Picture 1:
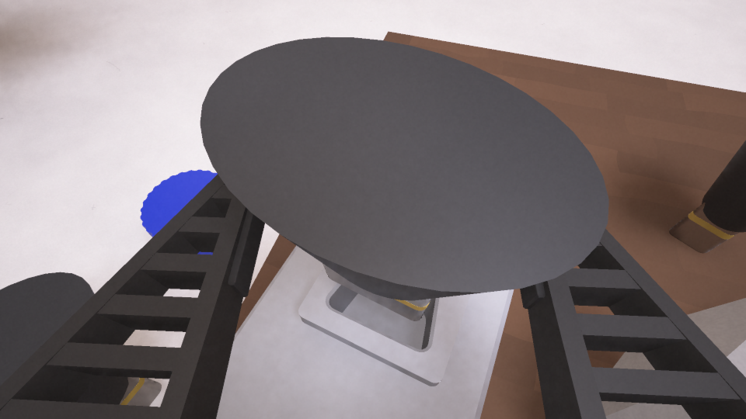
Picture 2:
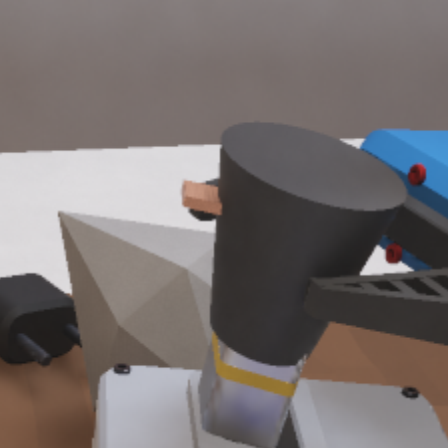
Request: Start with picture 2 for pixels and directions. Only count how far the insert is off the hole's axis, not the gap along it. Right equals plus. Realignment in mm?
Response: 5.0 mm

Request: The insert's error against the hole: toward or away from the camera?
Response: Toward

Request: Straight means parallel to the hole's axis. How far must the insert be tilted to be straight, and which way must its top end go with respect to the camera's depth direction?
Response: 3 degrees, top end toward the camera

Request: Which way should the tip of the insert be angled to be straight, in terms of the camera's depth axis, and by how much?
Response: Away from the camera, 3°

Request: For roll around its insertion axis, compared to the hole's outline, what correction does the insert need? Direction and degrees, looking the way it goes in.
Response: Counterclockwise 2°

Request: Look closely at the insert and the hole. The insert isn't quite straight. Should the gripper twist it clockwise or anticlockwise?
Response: anticlockwise

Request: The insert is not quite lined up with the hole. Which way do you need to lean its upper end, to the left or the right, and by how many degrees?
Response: To the left, 7°
